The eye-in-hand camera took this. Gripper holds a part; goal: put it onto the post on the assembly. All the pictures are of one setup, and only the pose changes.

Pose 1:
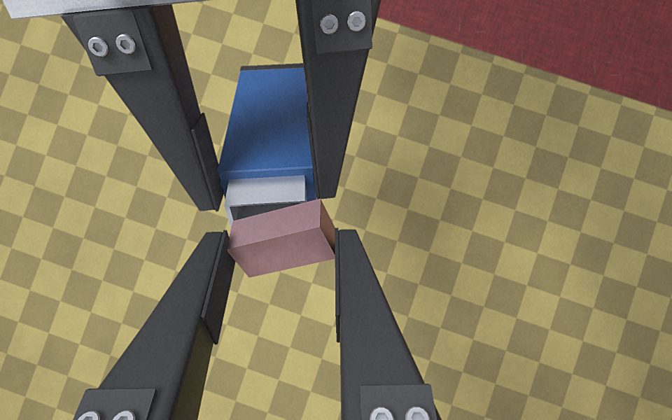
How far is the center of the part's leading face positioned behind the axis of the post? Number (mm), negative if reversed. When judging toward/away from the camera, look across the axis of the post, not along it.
-2
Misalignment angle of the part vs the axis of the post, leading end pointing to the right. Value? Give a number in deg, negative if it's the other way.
3
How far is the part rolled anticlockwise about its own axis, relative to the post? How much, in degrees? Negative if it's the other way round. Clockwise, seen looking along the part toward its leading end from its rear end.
18

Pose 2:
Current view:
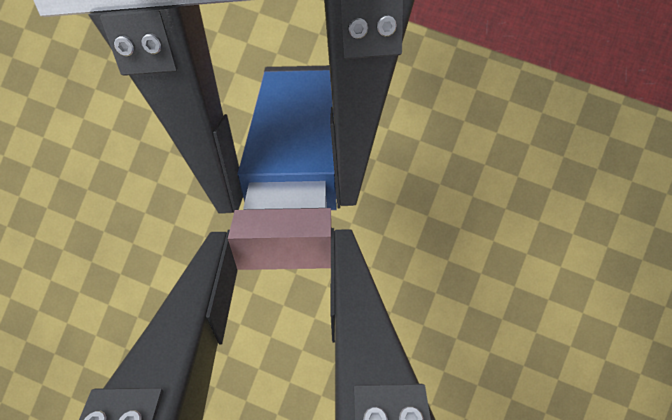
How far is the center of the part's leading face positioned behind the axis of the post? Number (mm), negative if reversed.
0
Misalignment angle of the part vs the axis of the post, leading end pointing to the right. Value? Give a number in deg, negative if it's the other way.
0
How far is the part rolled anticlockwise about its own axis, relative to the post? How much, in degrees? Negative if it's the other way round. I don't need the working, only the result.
0

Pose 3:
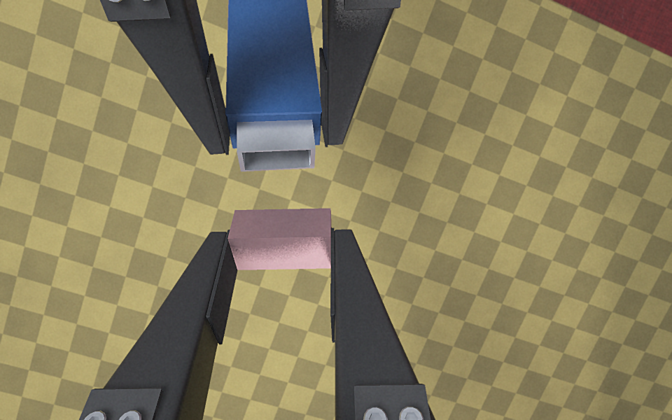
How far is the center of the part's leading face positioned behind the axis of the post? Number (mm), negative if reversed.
4
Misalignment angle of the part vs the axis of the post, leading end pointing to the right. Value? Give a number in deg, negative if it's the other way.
7
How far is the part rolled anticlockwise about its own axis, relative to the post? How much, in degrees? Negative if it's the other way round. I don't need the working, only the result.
5

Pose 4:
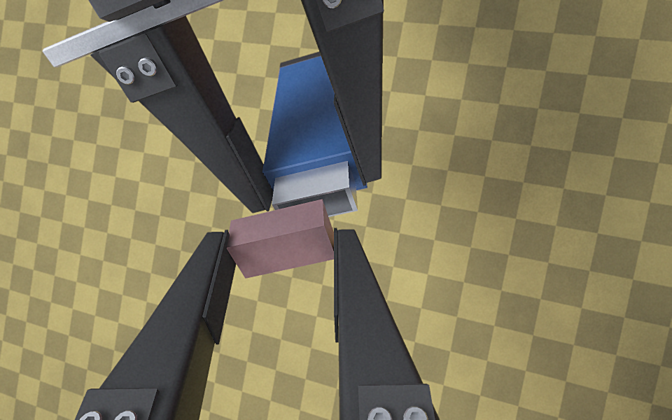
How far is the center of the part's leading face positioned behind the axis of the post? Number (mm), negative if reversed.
5
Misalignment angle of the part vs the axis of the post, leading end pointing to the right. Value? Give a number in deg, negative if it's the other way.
-3
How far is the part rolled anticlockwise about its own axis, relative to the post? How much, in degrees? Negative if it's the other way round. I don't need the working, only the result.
-3

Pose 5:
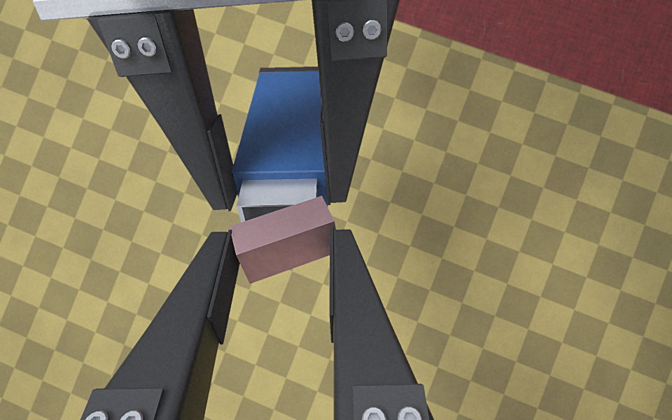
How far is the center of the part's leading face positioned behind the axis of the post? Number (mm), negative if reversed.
-3
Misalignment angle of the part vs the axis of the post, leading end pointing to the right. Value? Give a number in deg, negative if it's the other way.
-19
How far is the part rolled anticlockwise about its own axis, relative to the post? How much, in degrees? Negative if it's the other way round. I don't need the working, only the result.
5

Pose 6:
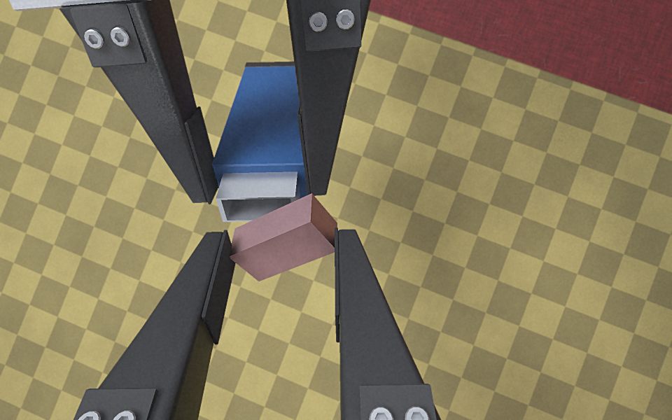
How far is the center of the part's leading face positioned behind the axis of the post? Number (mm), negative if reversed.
-3
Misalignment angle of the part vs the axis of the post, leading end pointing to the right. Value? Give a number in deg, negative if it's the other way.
0
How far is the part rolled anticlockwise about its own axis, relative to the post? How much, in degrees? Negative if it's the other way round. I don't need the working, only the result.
29

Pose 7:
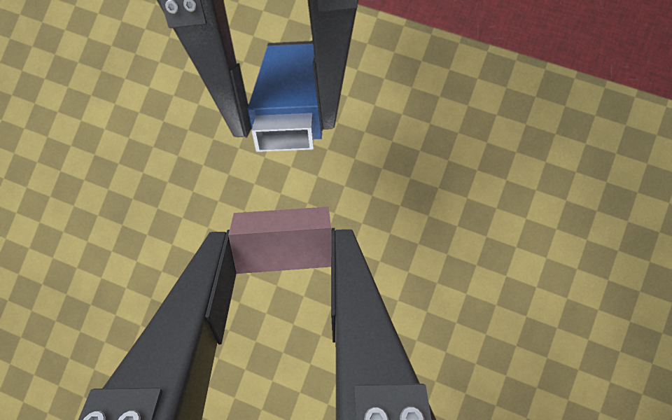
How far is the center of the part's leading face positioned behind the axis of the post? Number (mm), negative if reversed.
-8
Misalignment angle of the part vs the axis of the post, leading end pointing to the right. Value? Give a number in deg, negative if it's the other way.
-2
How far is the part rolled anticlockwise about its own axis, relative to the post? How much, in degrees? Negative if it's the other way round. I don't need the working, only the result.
-1

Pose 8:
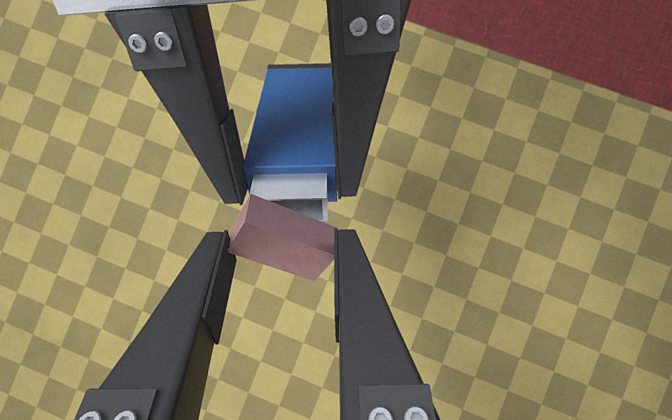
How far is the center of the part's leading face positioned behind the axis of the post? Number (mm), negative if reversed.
-2
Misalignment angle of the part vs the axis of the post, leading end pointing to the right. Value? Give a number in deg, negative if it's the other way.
0
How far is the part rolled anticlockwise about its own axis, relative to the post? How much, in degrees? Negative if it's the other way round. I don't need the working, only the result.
-31
